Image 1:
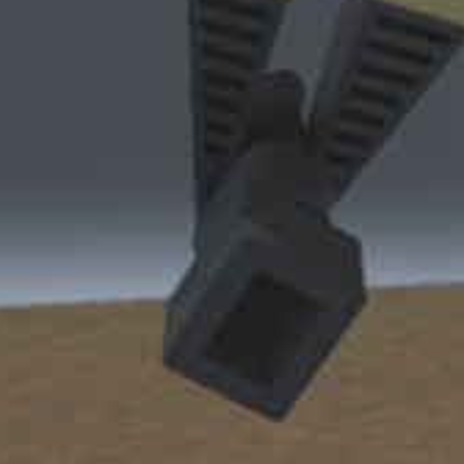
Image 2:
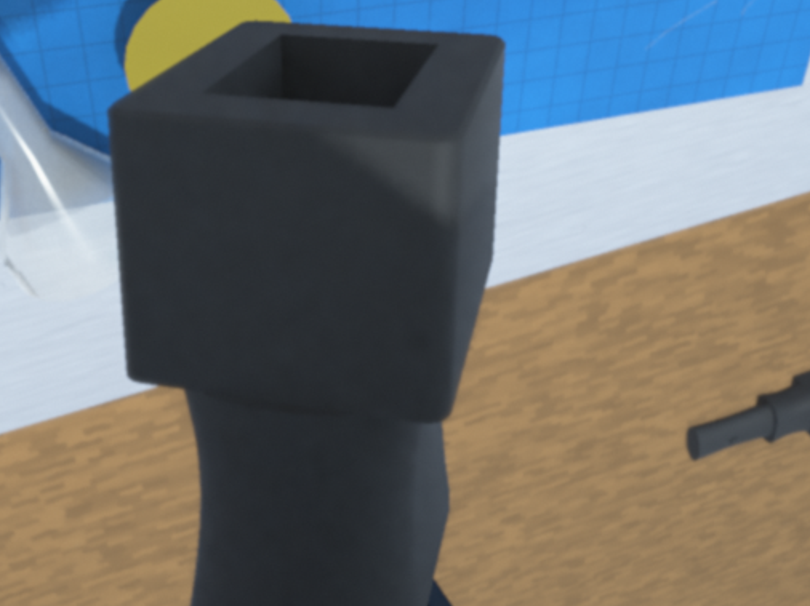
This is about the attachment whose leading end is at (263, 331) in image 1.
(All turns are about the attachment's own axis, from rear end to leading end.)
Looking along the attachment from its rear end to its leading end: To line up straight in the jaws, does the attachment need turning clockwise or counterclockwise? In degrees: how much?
Clockwise, 15 degrees
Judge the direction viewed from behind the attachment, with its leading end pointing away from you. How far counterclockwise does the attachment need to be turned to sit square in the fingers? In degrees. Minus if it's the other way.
-15
